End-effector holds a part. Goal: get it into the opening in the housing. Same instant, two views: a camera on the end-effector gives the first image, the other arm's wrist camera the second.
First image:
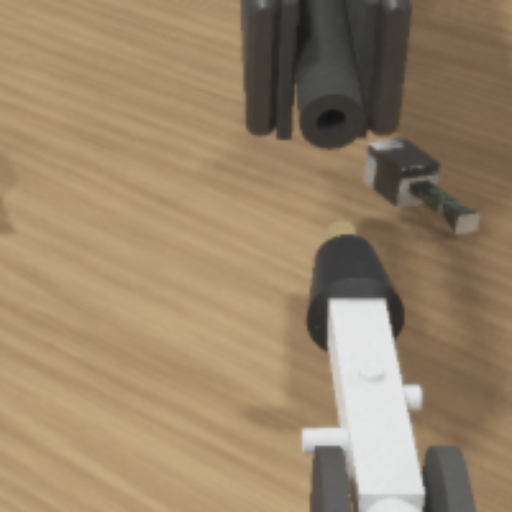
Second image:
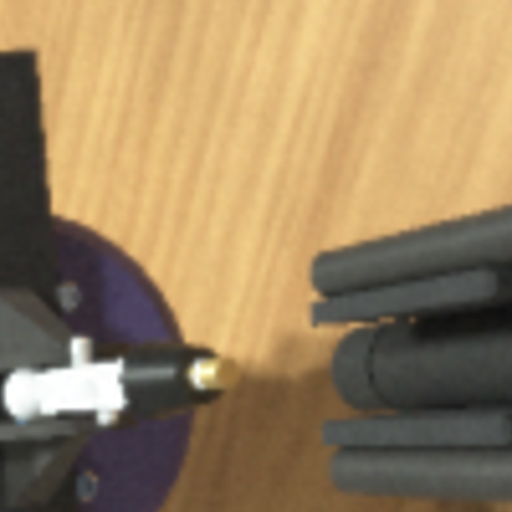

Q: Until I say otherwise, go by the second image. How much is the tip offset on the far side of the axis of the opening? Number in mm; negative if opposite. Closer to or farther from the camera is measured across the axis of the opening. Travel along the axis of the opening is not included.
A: -2.9

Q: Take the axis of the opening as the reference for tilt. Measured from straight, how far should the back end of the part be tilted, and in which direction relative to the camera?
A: 8°, away from the camera

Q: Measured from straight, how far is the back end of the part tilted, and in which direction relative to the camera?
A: 8°, toward the camera

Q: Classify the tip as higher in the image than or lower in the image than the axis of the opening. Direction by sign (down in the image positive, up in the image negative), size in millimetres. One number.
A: -1.2

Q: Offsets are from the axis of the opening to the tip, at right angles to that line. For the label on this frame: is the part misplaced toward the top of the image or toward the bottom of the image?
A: Top
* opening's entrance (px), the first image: (331, 122)
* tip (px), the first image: (340, 233)
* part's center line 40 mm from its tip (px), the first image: (379, 453)
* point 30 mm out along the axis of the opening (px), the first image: (350, 262)
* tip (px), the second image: (228, 372)
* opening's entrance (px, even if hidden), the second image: (369, 369)
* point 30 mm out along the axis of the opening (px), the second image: (246, 380)
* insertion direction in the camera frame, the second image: [0.37, -0.10, -0.92]
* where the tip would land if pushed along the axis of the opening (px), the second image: (342, 359)
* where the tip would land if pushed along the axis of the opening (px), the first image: (324, 103)

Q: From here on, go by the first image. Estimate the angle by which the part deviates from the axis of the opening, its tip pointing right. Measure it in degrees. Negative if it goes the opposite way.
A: -1
